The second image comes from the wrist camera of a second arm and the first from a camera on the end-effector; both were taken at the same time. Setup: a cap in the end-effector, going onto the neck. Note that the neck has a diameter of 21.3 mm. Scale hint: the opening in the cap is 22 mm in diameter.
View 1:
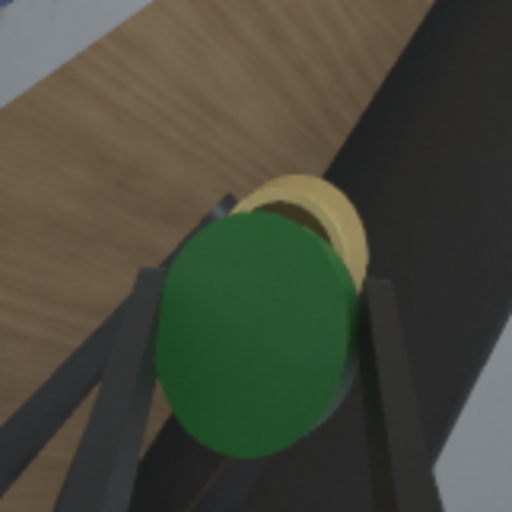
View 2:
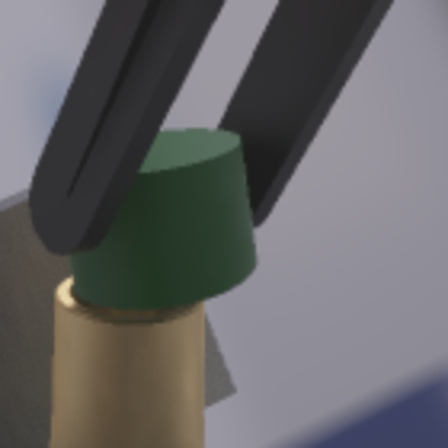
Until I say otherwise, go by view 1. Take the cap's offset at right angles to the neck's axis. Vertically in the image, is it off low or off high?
Low
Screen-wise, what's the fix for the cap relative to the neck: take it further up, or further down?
Take it further up on the screen.
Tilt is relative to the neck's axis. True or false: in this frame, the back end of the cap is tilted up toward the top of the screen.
True
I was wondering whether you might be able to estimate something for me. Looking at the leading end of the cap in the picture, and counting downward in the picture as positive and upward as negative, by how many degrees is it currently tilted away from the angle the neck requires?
+5°
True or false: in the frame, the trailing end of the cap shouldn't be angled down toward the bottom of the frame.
False
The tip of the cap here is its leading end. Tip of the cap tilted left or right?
Right
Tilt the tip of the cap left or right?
Left
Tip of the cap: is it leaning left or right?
Right.
